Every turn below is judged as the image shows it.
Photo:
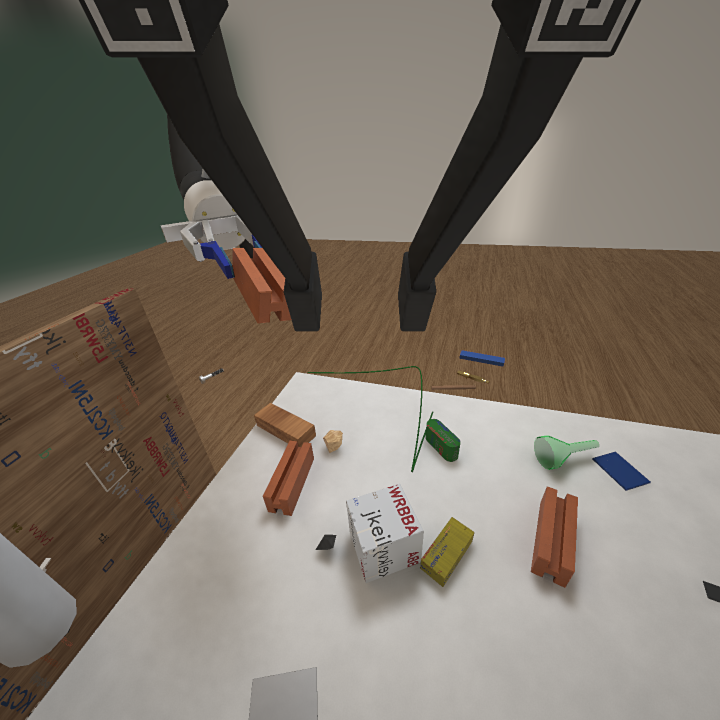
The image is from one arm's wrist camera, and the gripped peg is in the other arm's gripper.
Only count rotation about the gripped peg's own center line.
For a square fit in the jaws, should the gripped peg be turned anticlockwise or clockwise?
Anticlockwise
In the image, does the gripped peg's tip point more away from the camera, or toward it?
Toward
